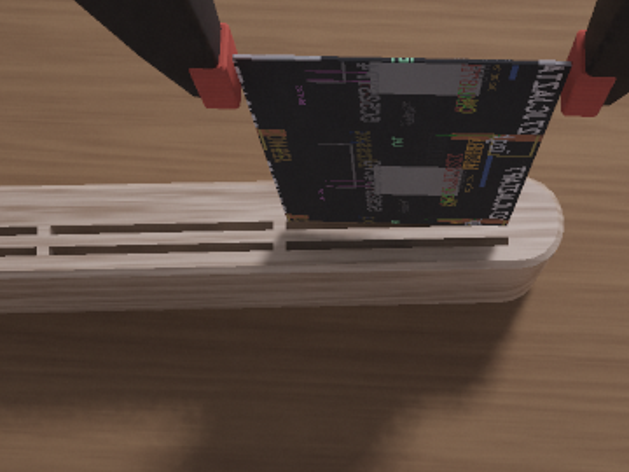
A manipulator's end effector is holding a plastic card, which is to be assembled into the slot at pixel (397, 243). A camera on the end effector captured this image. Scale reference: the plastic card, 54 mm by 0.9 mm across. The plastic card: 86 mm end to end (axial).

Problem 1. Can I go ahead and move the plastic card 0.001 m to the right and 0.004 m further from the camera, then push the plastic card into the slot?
Not yet. That move goes the wrong way. Twist the plastic card 3° anticlockwise, as seen from its tail end. Shift the plastic card 0.001 m to the right and 0.004 m nearer to the camera. Then slide it straight in.
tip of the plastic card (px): (396, 221)
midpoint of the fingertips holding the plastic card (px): (400, 91)
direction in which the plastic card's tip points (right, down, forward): [0.02, 0.20, 0.98]
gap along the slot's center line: 0.004 m
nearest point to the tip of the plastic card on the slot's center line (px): (397, 239)
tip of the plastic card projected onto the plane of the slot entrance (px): (396, 226)
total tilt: 2°
